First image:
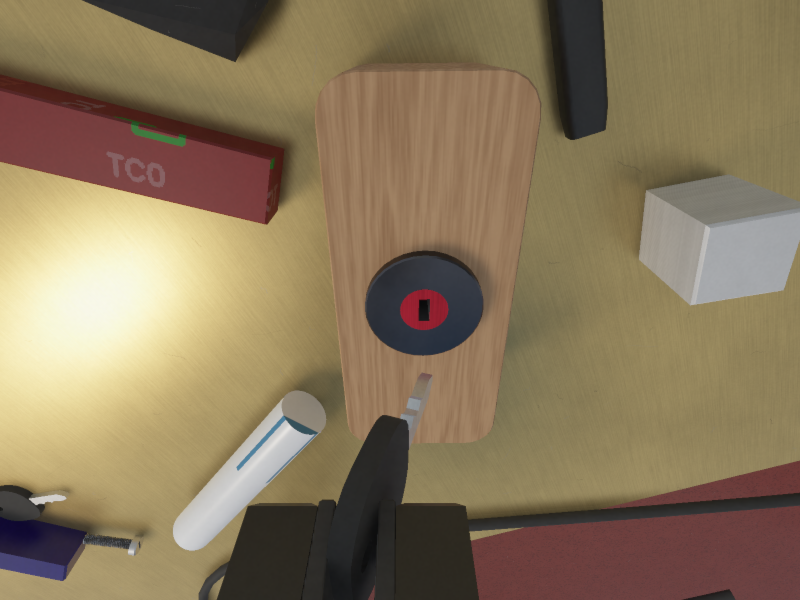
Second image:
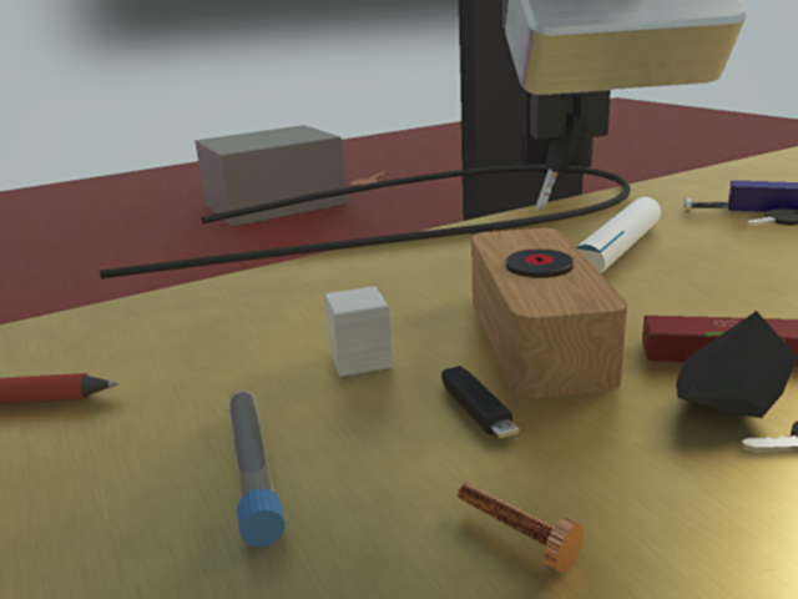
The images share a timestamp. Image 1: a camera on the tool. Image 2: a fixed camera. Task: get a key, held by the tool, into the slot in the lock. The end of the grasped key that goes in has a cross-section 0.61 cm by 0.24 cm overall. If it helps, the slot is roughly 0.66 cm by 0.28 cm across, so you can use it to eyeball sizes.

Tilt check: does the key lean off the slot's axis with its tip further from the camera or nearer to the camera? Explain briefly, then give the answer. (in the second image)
If it were straight, the key would be seen about 74° from end-on
It's seen about 78° from end-on
Its tail end leans 78 - 74 = 4° further from the camera, so its tip points nearer to the camera
So: Nearer

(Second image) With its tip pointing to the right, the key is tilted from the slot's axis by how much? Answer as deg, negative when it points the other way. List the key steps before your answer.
Tip at [539, 211]
30 mm back along its center line: [563, 144]
If it were straight, that would be at [541, 142]
The difference has a component of 22.2 px to the right
At about 2.42 px/mm, that's 22.2 / 2.42 = 9.2 mm
Its tail end leans asin(9.2 / 30) = 18° that way, so its tip points to the left
So: -18

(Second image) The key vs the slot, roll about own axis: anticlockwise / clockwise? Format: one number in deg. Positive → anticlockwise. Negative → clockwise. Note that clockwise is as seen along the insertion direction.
-1

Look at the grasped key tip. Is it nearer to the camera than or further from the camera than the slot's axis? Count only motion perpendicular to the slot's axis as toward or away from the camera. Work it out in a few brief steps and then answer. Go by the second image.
The second image: tip at [539, 211], slot at [539, 259]
The first image: tip at [427, 377], slot at [424, 310]
Let g be the gap along the axis, d the offset away from the second image's camera, and s the offset to the right in the second image
s ≈ -0.4 mm
In the second image it looks 21.1 mm out along the axis: 0.94 g + 0.35 d = 21.1
In the first image it looks 14.2 mm out along the axis: 0.54 g + 0.79 d - 0.29 s = 14.2
Solving: g = 21.2 mm, d = 3.3 mm
So: Further
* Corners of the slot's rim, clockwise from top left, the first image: [418, 299], [430, 299], [429, 320], [418, 321]
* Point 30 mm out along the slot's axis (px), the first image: [432, 395]
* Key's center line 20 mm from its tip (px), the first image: [397, 450]
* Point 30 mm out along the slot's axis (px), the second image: [540, 193]
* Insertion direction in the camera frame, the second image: [0.06, 0.92, 0.39]
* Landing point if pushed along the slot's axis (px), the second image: [538, 257]
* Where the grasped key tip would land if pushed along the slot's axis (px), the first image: [422, 320]

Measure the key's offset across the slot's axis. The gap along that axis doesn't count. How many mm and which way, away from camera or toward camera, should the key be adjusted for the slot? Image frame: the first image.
3.1 mm toward the camera.

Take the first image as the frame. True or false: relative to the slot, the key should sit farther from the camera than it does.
False
